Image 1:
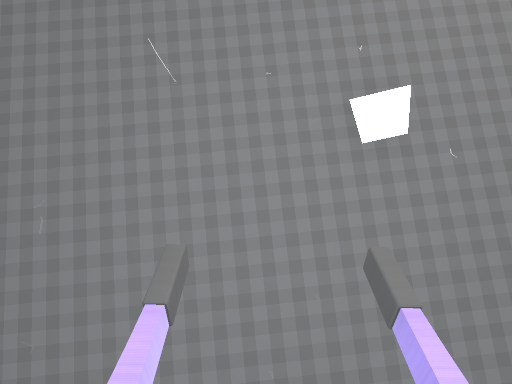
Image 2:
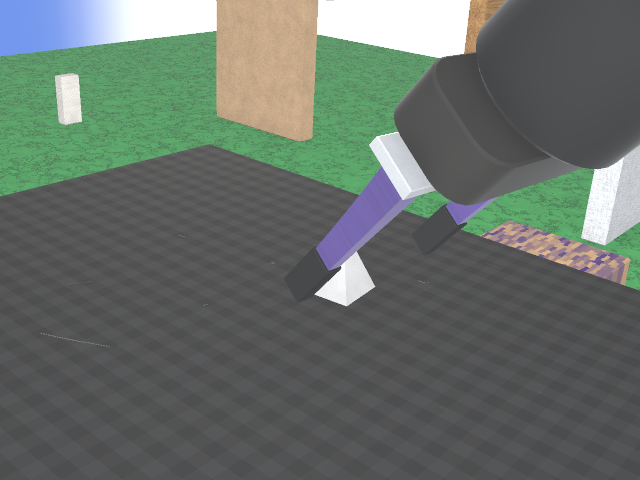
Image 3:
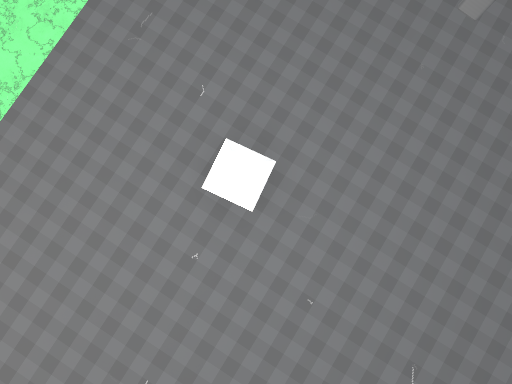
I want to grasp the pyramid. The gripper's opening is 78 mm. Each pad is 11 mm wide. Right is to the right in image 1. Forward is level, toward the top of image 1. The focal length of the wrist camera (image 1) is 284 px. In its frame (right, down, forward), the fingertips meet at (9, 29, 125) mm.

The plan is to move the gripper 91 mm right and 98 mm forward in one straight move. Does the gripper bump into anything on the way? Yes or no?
No

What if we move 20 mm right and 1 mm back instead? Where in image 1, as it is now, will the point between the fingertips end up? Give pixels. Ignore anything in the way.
(322, 259)

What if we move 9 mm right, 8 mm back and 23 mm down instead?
(291, 268)

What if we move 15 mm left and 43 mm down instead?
(246, 251)

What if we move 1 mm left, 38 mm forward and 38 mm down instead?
(270, 186)

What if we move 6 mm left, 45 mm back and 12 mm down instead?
(263, 354)

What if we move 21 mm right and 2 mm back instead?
(323, 260)
